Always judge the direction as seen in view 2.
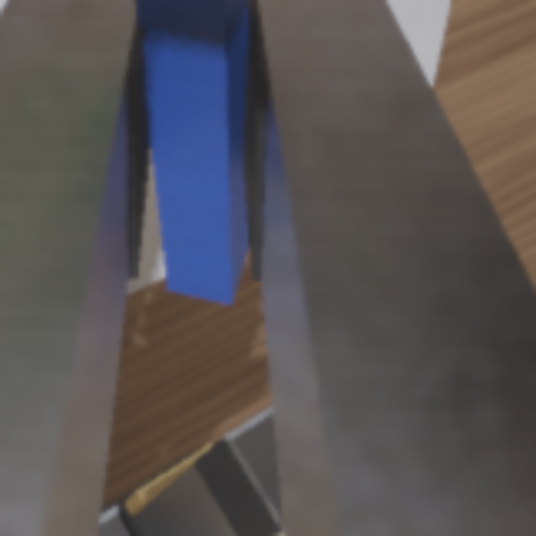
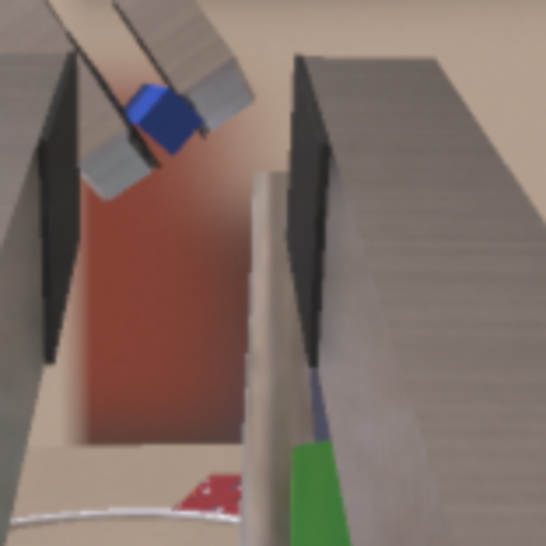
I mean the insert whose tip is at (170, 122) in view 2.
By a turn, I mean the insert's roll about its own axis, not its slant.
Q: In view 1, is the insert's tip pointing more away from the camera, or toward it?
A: Away
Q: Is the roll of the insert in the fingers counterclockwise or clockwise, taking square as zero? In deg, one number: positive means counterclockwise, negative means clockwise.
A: +15.1
